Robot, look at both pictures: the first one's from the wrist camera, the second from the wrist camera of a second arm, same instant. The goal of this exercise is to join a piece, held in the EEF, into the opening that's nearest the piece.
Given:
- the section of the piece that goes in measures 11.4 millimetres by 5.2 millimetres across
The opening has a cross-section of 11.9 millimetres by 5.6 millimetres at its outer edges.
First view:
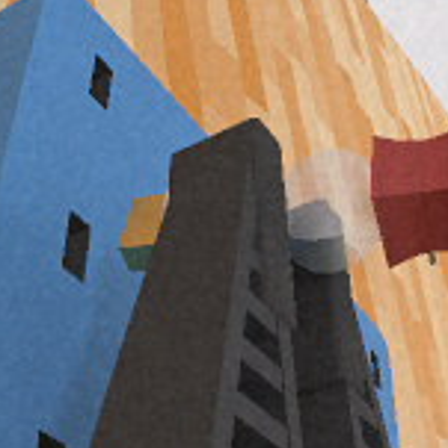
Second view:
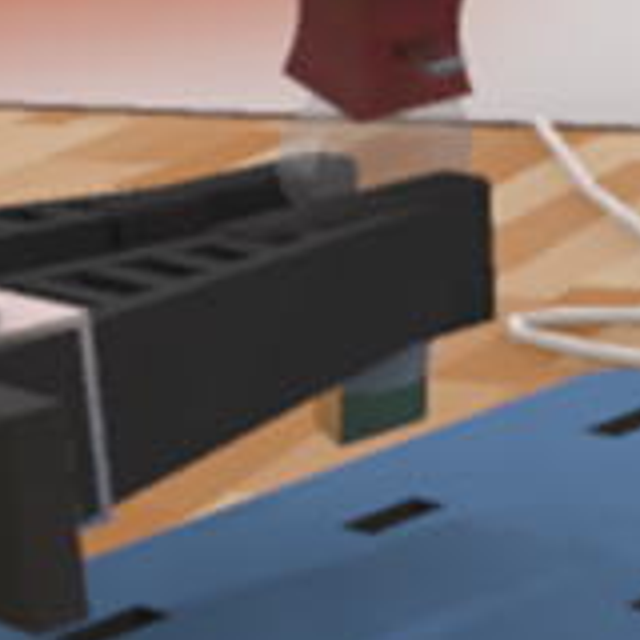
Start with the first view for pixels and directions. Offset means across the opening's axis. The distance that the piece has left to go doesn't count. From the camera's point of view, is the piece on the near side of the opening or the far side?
The near side.
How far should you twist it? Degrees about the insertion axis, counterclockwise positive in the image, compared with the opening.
+10
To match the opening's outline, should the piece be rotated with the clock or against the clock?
against
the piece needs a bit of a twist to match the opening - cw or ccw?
ccw
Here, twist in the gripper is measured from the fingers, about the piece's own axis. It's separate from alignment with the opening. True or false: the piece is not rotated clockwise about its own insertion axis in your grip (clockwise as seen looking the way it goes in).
False
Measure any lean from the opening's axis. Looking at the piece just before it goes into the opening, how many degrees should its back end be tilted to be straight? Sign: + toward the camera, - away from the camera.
+6°
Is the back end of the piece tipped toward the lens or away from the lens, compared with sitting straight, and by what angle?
Away from the lens, 6°
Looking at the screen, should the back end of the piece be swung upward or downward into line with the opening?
upward
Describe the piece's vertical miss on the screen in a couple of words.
Too far down
